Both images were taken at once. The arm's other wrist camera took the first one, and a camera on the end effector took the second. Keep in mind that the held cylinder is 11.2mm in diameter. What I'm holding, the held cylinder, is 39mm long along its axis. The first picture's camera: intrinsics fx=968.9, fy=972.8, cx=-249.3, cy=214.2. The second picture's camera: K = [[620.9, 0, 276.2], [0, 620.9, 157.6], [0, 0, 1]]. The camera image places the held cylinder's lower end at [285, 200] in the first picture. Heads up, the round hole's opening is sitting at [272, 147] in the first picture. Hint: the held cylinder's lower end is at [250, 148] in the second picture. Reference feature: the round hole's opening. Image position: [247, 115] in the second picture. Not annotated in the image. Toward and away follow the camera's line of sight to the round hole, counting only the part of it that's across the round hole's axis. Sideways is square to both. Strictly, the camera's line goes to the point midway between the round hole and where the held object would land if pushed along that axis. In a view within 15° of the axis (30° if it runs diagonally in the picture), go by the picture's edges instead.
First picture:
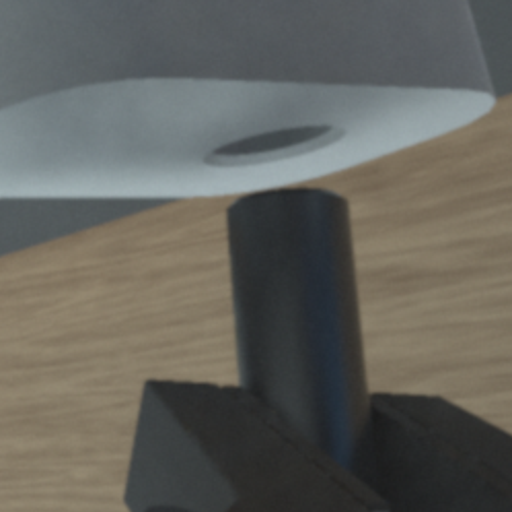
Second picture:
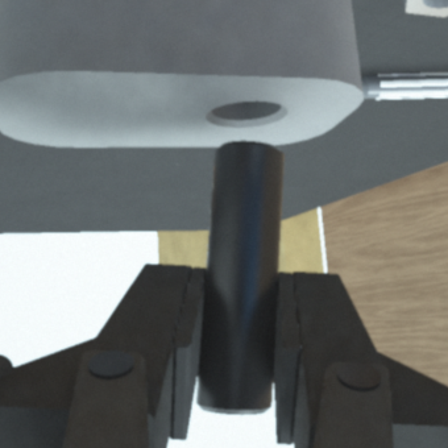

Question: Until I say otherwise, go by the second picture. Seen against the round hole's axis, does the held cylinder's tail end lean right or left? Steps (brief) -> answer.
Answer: Tip at [250, 148]
30 mm back along its center line: [237, 342]
If it were straight, that would be at [265, 341]
The difference has a component of 27.4 px left
At about 6.69 px/mm, that's 27.4 / 6.69 = 4.1 mm
Its tail end leans asin(4.1 / 30) = 8° that way, so its tip points right
Final answer: left
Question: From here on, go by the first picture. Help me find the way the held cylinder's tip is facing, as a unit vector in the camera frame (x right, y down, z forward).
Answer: [0.05, -0.97, 0.24]
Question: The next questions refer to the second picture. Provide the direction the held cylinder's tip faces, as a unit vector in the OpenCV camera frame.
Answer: [0.05, -0.97, 0.24]
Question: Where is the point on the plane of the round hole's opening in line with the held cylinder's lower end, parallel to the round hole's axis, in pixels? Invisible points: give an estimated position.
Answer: [247, 115]
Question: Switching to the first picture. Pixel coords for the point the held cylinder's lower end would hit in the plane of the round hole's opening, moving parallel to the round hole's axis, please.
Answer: [273, 147]
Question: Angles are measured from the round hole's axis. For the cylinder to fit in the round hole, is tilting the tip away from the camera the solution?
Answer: No
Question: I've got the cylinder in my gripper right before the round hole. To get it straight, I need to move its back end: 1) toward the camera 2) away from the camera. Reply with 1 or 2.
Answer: 2
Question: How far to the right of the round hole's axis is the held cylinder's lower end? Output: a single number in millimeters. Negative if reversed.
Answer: +0.1
